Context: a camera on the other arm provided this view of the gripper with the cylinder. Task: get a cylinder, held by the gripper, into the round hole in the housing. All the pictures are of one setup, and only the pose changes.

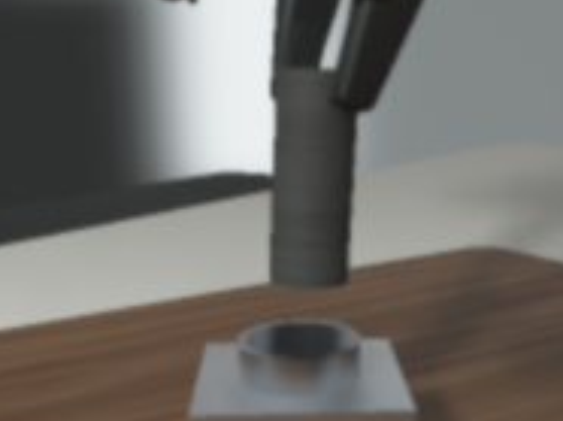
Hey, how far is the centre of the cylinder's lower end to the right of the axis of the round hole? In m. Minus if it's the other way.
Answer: 0.0029

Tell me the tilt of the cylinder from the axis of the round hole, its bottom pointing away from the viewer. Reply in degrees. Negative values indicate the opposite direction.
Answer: 0

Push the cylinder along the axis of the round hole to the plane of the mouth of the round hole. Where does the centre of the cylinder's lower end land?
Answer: (309, 313)

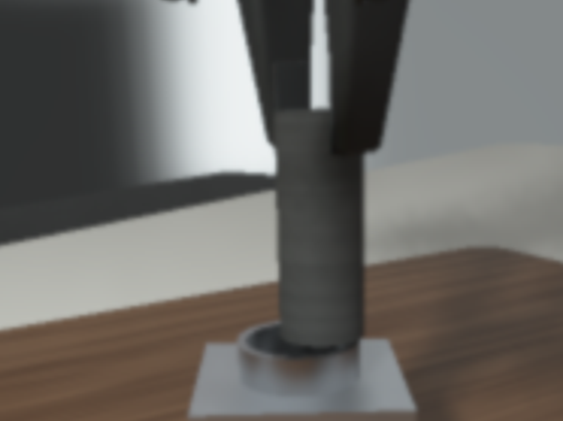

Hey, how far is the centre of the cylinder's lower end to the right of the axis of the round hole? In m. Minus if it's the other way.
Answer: 0.0059

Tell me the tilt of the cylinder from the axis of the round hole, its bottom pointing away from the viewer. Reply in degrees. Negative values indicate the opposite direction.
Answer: -1

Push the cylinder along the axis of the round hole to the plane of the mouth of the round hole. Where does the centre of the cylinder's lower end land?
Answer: (322, 334)

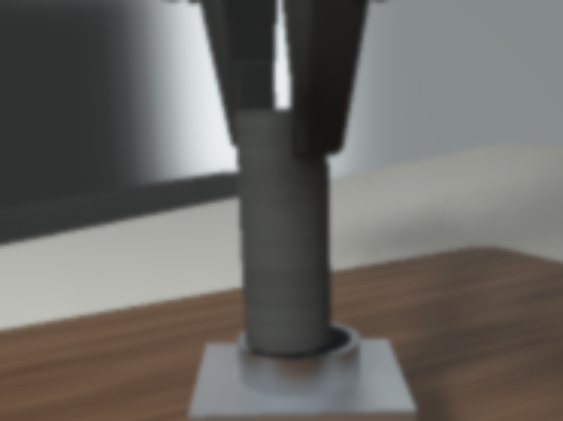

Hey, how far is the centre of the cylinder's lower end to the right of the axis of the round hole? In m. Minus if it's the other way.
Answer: -0.0025

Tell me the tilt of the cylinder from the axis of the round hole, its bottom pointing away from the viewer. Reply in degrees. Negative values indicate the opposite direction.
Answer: 0

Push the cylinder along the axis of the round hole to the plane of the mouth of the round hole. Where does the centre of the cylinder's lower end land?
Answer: (288, 340)

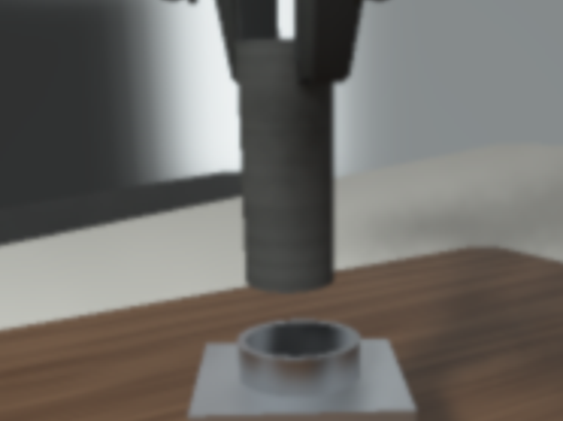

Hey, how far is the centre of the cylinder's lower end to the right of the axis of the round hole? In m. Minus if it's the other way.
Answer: -0.0016

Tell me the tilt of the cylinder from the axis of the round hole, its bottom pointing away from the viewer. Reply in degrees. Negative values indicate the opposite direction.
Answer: 3

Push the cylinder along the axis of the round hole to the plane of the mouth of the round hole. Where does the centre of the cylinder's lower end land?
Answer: (292, 342)

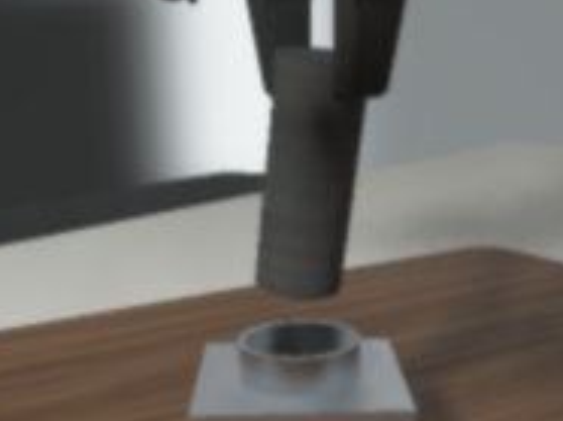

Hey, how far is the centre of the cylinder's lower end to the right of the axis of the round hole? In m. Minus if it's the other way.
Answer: 0.0002

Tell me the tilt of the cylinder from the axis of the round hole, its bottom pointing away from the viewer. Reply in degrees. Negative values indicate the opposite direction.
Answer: 9

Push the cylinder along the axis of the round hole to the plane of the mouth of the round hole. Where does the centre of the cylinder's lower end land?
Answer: (299, 334)

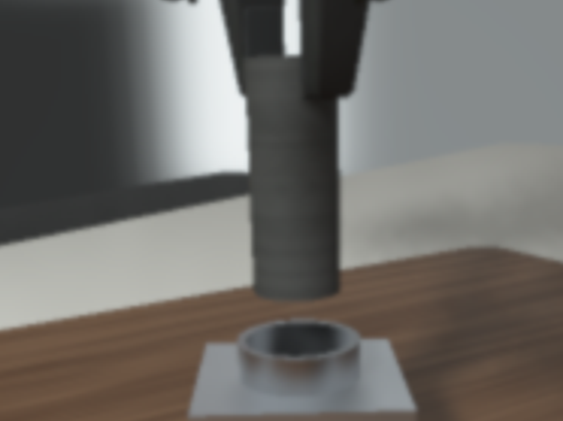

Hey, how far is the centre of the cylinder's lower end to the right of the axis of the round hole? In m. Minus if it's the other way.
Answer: 0.0000

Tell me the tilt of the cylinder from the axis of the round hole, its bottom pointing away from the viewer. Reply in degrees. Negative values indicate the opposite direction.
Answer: 0

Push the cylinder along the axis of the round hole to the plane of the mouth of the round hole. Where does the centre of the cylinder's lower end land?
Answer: (298, 338)

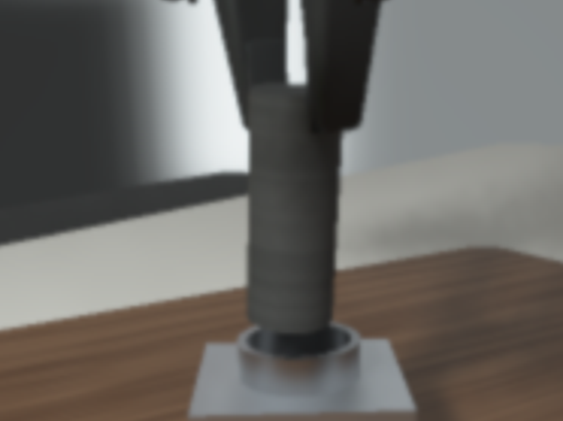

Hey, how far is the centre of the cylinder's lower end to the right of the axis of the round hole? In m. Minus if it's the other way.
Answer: -0.0019

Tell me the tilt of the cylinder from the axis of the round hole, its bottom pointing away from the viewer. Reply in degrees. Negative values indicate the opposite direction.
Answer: 6

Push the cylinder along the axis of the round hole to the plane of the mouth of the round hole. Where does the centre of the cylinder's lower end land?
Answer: (290, 337)

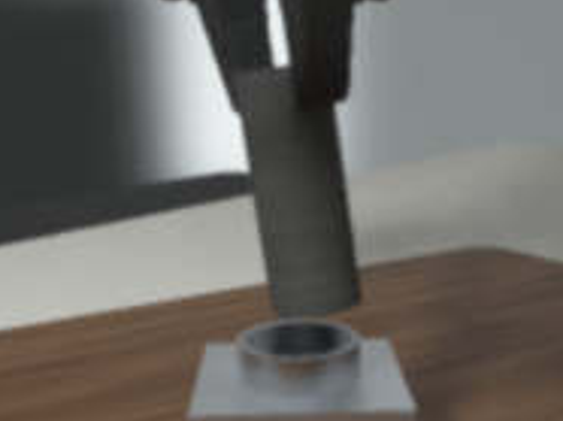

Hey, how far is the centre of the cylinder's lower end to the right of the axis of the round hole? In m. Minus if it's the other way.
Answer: 0.0045

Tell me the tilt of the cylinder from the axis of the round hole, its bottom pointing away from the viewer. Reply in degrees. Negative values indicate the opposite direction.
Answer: 0

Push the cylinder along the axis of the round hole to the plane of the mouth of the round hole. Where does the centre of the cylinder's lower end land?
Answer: (317, 347)
